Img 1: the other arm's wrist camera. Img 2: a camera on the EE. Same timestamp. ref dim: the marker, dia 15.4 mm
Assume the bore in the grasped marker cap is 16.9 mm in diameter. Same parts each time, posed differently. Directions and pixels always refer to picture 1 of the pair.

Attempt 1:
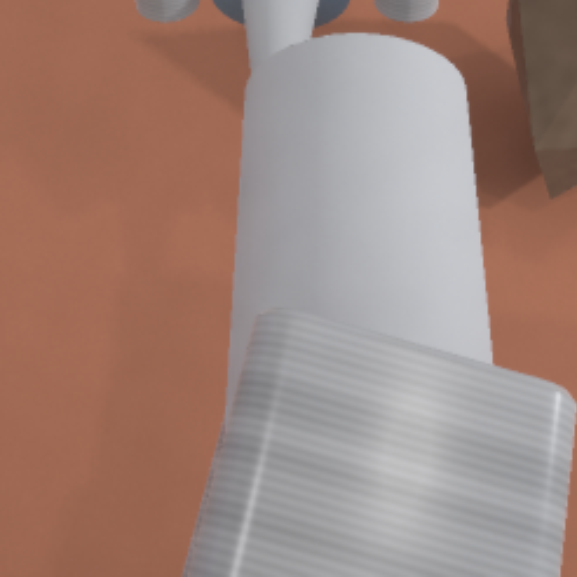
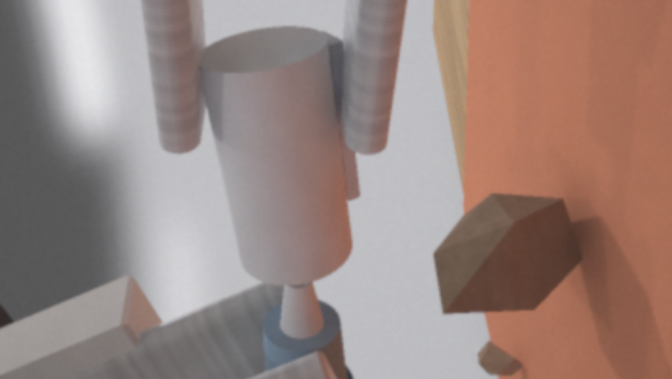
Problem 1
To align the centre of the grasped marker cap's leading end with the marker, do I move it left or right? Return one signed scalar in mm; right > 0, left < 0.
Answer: -7.3
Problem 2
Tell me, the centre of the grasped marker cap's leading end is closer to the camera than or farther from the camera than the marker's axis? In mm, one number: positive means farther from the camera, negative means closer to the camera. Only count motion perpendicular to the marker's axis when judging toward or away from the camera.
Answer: 0.7
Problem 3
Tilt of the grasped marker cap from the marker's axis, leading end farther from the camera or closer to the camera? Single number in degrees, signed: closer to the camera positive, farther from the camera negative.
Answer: -4
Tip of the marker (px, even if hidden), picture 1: [276, 81]
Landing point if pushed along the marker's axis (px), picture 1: [354, 87]

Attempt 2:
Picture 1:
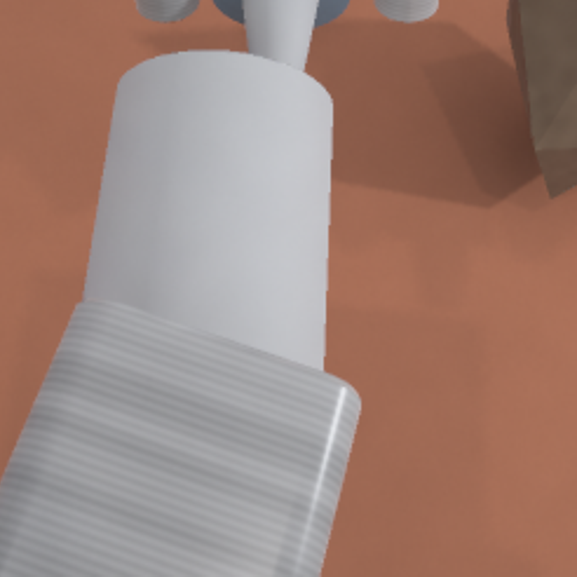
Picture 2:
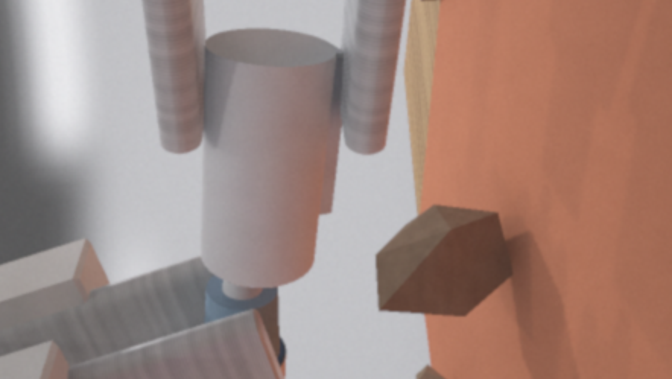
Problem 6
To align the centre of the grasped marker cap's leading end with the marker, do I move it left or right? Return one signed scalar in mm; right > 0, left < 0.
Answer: 4.7
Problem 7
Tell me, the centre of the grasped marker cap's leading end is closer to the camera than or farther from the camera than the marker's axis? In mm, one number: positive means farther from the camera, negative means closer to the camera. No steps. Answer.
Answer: 2.7
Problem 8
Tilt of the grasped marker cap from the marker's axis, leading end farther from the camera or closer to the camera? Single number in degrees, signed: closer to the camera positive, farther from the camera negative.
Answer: 2
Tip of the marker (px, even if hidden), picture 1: [276, 81]
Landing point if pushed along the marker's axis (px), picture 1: [225, 92]

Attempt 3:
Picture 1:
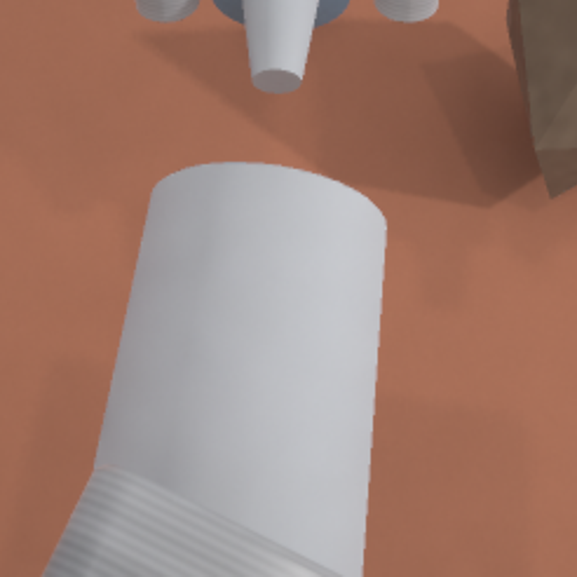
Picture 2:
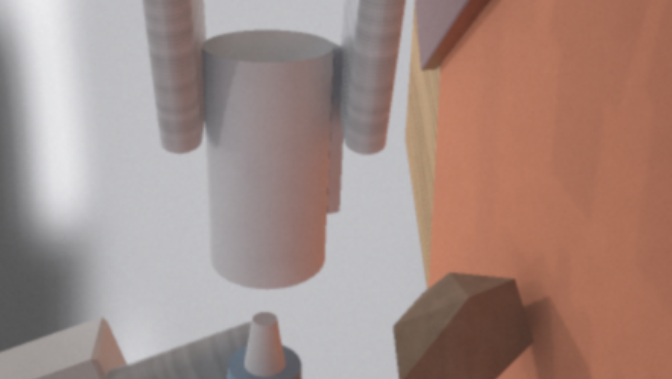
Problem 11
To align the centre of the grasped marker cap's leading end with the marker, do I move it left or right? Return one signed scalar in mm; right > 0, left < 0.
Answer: 0.2
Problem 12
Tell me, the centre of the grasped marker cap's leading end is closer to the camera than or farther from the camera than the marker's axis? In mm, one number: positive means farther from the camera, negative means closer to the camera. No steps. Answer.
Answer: 0.5
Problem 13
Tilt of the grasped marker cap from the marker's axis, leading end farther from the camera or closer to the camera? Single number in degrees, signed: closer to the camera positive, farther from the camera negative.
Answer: 0
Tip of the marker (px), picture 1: [276, 81]
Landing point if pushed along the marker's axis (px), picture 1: [274, 83]

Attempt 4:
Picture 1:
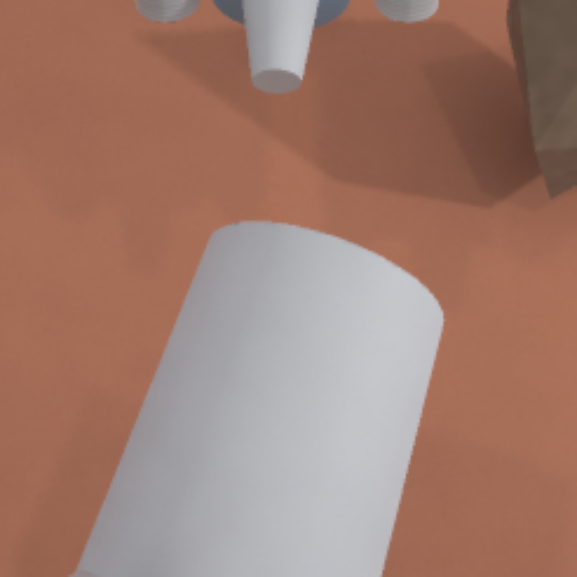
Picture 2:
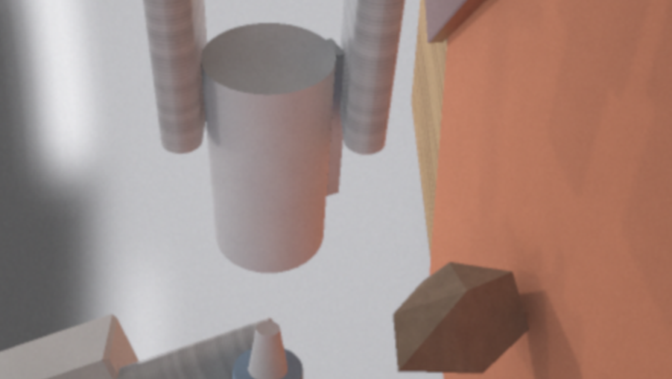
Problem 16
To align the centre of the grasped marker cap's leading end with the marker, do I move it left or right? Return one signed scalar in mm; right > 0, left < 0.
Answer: -4.7
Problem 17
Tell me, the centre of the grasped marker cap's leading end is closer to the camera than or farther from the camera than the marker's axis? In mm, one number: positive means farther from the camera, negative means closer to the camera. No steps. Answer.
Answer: 0.6
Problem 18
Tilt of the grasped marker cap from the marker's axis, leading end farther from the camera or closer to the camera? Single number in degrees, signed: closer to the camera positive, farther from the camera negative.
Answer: -2
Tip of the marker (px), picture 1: [276, 81]
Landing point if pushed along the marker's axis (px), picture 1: [326, 86]

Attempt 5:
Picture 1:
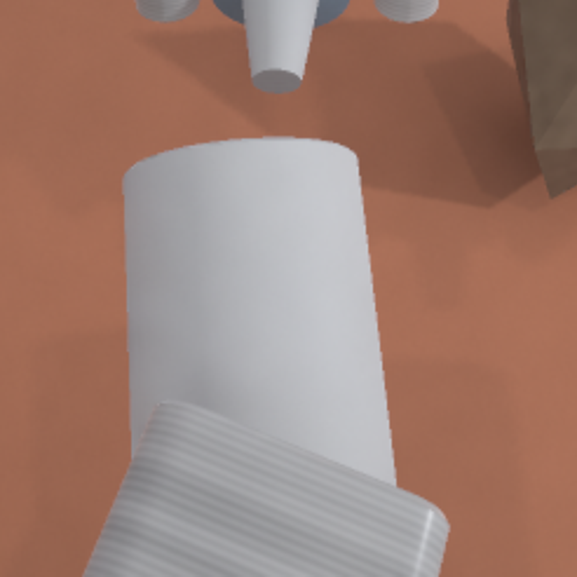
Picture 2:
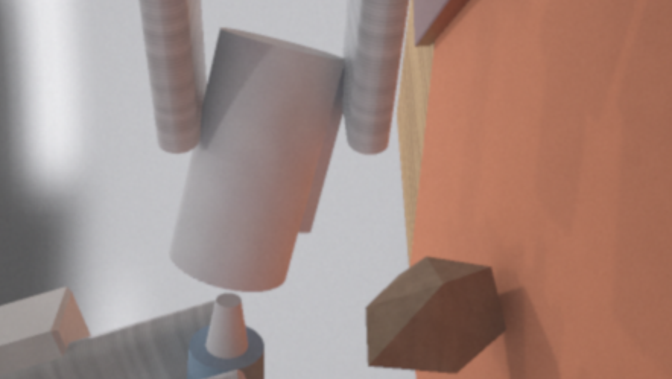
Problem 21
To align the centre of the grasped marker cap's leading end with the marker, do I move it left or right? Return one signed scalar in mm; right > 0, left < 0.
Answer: 2.8
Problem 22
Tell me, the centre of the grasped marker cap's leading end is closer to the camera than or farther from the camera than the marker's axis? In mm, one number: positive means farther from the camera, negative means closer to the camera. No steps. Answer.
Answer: -0.4
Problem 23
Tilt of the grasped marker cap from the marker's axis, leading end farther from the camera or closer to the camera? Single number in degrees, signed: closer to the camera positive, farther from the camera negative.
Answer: 11
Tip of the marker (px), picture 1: [276, 81]
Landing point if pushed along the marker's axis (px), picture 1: [246, 77]

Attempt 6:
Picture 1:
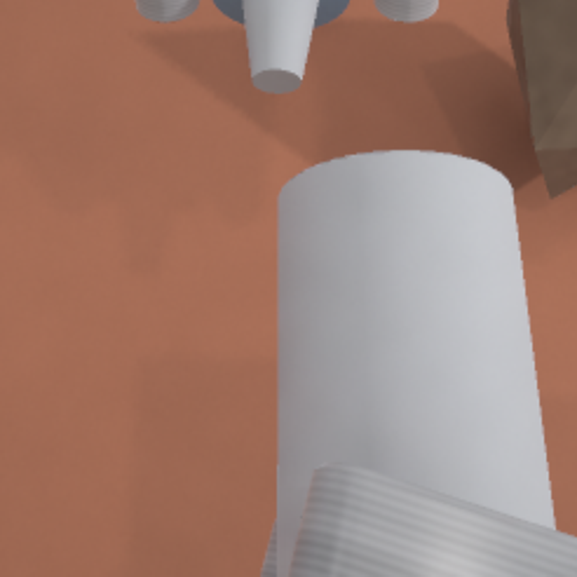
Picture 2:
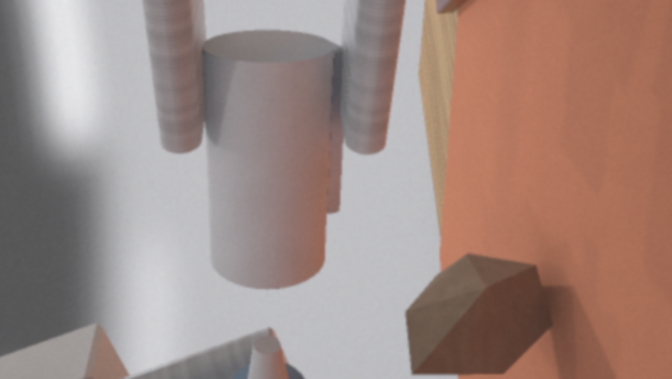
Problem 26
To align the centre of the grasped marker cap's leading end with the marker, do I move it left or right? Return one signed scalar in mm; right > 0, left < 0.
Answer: -10.7
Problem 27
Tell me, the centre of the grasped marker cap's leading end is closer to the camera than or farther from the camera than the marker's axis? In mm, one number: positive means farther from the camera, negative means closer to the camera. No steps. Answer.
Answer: 1.6
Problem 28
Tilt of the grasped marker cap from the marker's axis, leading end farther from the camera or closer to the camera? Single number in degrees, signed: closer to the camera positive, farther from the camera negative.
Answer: 1
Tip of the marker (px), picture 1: [276, 81]
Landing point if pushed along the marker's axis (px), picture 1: [391, 91]
